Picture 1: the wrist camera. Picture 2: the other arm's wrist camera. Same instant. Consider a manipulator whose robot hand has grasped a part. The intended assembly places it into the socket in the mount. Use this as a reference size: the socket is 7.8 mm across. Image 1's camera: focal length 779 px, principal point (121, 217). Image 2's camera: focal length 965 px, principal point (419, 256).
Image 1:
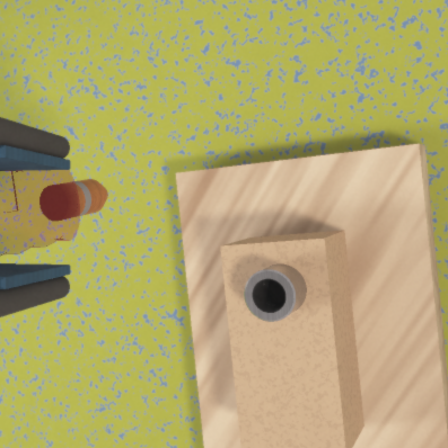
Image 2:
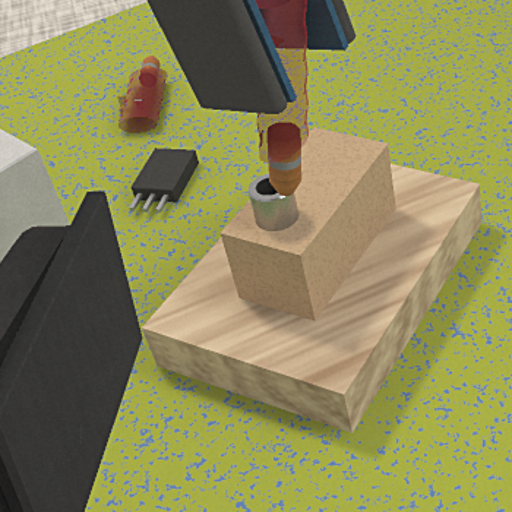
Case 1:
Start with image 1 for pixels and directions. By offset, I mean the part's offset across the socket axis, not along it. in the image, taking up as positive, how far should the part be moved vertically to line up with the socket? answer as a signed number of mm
-31.3 mm
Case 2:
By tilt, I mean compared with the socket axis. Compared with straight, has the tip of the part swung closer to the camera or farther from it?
closer
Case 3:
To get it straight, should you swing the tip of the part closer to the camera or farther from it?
farther
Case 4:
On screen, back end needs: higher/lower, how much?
Higher, 2°
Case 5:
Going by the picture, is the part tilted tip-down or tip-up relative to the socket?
tip-up
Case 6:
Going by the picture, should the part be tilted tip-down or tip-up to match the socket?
tip-down
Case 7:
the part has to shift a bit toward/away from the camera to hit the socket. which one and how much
toward, 22.0 mm
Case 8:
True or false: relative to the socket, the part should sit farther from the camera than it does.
False
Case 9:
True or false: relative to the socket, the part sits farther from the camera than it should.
True
